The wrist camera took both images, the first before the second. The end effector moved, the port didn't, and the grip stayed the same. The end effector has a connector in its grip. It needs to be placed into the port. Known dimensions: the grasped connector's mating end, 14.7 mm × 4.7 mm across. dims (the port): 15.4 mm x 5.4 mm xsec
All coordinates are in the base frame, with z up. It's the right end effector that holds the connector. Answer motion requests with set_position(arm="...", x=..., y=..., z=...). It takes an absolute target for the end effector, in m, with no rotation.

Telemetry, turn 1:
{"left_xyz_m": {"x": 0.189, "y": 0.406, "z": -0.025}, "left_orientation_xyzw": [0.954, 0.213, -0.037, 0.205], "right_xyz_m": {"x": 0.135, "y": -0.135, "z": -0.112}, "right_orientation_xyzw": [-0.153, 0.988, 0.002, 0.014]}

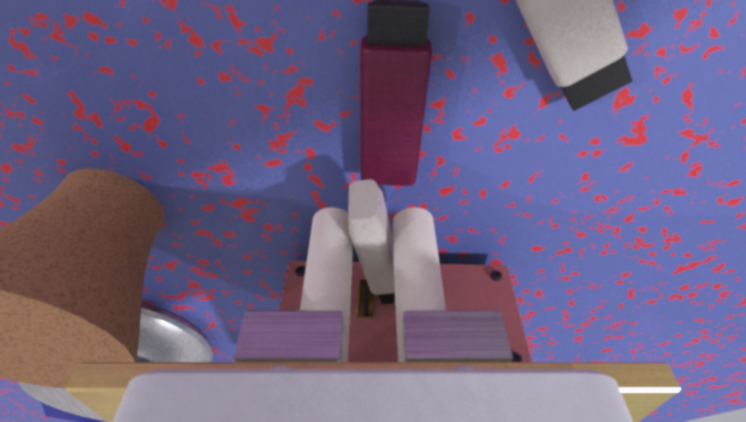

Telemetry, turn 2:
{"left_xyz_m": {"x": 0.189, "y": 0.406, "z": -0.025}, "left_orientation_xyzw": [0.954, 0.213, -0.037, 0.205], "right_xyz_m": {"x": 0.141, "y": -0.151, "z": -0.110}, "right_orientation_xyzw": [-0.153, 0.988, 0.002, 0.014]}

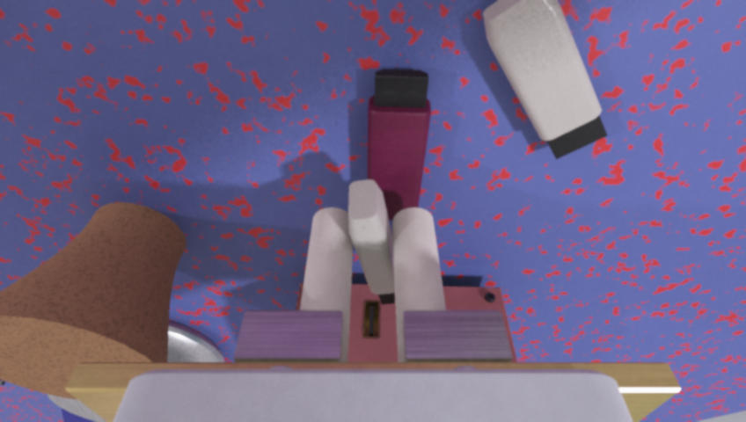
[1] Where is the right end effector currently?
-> {"x": 0.141, "y": -0.151, "z": -0.110}
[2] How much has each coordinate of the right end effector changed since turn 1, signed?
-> {"x": 0.006, "y": -0.016, "z": 0.002}
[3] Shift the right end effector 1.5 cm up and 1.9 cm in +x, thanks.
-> set_position(arm="right", x=0.160, y=-0.151, z=-0.095)
